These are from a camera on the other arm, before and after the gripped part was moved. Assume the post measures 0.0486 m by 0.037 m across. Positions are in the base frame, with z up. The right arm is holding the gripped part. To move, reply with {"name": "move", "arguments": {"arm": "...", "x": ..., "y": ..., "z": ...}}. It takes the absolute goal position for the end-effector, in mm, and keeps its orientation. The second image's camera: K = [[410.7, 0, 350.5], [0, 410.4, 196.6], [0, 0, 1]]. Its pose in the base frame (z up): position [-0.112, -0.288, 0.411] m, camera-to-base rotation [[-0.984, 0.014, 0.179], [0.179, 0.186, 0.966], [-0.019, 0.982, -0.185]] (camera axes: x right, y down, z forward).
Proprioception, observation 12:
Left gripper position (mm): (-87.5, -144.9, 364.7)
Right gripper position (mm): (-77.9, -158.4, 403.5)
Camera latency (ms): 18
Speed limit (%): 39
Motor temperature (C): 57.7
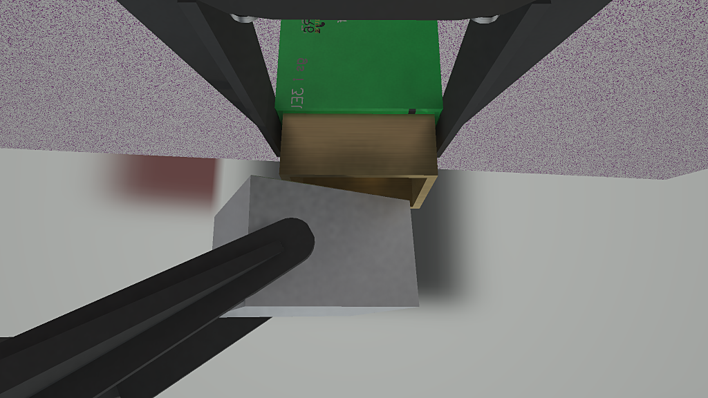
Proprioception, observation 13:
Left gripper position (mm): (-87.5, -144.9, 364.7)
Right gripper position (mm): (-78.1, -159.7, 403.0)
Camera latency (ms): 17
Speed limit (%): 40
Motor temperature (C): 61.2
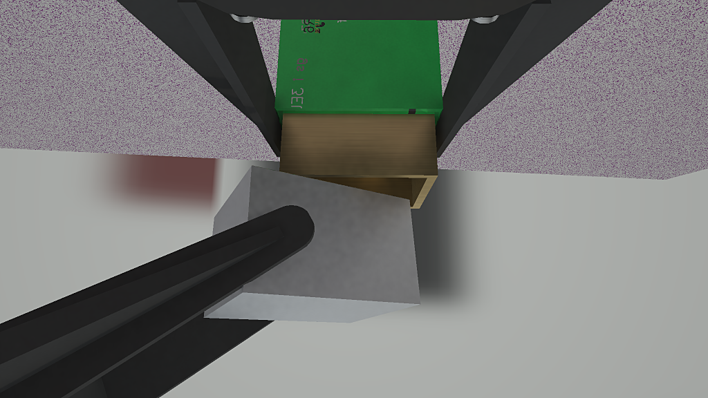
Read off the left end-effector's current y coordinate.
-144.9
